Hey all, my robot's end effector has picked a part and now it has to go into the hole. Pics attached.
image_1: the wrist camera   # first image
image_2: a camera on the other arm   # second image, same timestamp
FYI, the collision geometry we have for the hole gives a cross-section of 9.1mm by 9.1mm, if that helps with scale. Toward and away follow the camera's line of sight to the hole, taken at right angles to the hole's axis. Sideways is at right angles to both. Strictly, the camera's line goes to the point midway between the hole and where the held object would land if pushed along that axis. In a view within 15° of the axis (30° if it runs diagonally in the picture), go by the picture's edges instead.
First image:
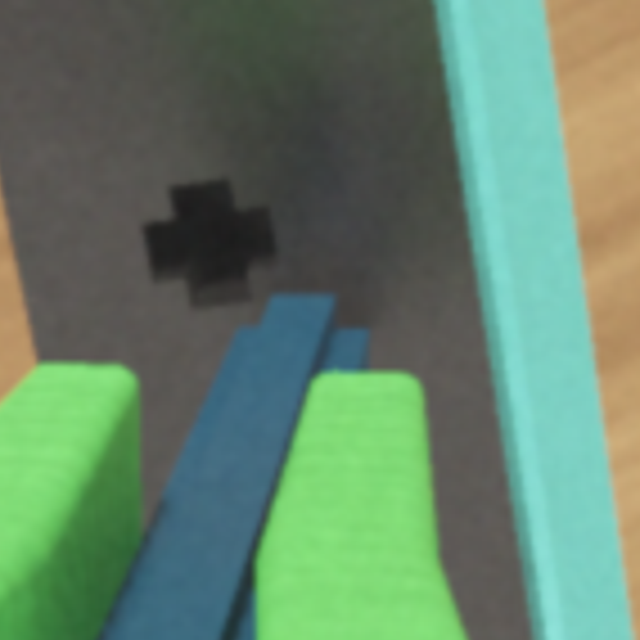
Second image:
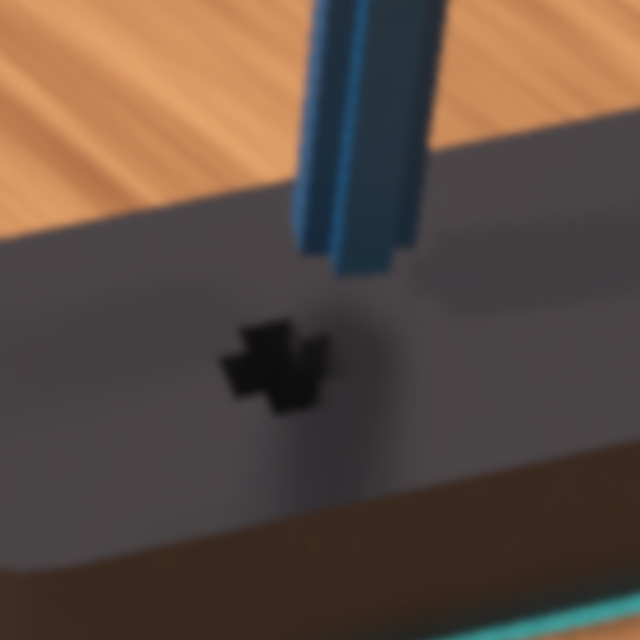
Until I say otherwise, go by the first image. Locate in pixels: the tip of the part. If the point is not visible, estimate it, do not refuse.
(304, 355)

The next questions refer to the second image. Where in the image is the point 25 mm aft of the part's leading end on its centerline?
(380, 5)

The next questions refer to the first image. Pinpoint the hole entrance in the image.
(210, 244)

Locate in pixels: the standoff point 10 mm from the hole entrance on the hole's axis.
(192, 282)

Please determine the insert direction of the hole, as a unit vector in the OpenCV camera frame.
[-0.02, -0.29, 0.96]

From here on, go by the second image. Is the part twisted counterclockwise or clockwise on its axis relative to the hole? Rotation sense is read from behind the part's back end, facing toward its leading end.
Clockwise

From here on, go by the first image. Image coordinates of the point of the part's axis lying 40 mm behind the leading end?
(225, 582)

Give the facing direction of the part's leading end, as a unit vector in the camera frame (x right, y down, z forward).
[0.00, -0.29, 0.96]

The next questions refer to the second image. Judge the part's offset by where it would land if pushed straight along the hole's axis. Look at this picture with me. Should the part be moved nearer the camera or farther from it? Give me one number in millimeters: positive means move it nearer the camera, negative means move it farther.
+8.3 mm

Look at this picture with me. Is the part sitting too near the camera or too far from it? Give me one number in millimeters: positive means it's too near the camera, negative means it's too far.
-8.3 mm

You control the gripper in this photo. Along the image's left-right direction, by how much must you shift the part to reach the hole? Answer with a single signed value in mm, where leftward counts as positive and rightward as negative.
+4.3 mm

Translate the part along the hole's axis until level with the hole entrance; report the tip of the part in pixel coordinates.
(347, 289)

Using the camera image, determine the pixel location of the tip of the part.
(352, 235)

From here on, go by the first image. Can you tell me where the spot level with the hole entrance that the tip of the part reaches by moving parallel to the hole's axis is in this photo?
(311, 329)

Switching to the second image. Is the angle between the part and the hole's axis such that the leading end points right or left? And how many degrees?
Left, 1°

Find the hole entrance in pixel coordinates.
(282, 366)

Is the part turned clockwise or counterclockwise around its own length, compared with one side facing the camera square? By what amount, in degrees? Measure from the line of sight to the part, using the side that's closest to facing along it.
Counterclockwise, 15°

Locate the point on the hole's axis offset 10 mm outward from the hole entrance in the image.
(290, 278)

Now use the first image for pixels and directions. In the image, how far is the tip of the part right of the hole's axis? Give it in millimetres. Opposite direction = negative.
8.8
